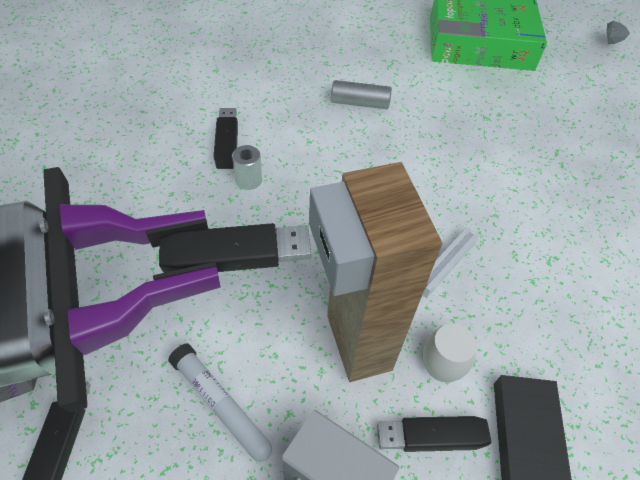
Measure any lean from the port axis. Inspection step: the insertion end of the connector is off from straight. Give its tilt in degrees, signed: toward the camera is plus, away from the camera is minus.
8°
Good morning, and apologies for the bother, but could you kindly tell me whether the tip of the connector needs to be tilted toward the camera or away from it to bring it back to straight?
Away
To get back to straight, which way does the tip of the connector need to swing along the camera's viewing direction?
Away from the camera
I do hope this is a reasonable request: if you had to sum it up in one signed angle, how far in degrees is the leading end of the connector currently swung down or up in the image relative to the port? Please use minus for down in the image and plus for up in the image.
-7°
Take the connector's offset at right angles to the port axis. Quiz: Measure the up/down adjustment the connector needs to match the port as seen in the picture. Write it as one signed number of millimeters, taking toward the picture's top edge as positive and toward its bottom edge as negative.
-2 mm
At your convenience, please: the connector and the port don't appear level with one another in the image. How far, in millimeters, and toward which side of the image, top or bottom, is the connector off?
Toward the top, 2 mm
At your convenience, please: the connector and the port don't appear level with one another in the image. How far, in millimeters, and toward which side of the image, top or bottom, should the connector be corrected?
Toward the bottom, 2 mm
